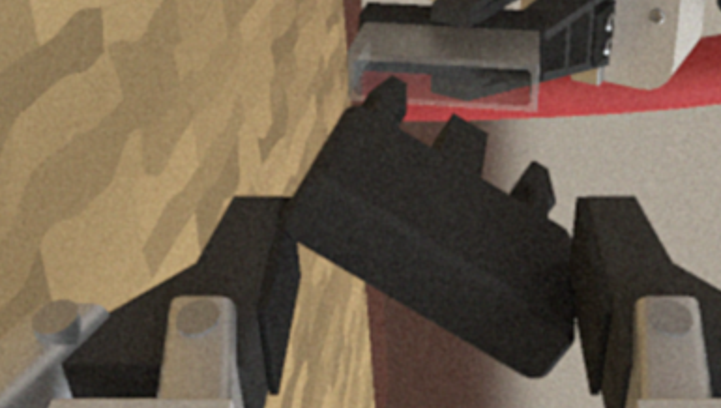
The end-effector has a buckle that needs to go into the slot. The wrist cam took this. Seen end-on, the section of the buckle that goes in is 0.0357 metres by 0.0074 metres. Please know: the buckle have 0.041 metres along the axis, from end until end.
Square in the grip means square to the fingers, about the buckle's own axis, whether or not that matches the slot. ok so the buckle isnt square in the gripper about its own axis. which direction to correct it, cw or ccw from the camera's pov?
ccw
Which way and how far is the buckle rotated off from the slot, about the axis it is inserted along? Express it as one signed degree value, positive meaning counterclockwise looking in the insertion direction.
-29.5°
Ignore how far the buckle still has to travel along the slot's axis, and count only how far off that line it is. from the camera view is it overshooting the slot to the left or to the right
to the right
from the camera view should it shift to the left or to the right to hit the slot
to the left
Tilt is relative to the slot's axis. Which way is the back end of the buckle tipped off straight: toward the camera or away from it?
The back end is tipped toward the camera.
